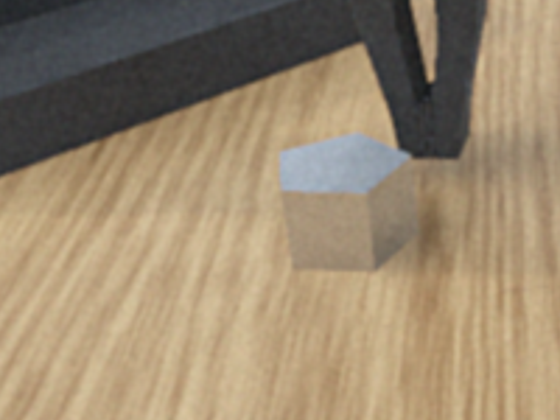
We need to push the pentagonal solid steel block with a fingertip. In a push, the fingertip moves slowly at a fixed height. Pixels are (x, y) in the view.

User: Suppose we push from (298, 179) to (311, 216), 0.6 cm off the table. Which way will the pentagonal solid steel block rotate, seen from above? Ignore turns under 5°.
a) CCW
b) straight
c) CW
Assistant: a
